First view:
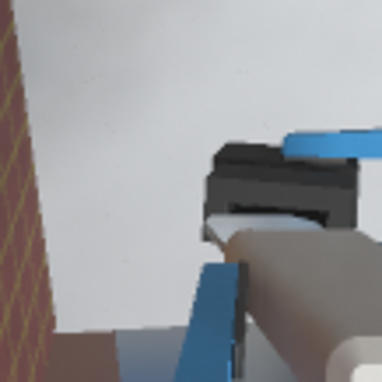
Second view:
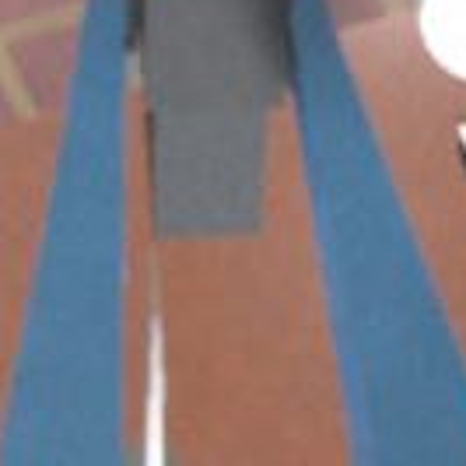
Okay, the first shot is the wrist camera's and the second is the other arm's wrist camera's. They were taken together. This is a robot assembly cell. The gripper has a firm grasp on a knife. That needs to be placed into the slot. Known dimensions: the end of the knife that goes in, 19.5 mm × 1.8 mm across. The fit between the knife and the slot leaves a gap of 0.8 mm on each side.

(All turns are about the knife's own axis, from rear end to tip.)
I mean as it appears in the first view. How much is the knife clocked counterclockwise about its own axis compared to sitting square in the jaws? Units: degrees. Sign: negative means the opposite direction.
0
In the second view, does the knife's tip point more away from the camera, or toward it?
Toward
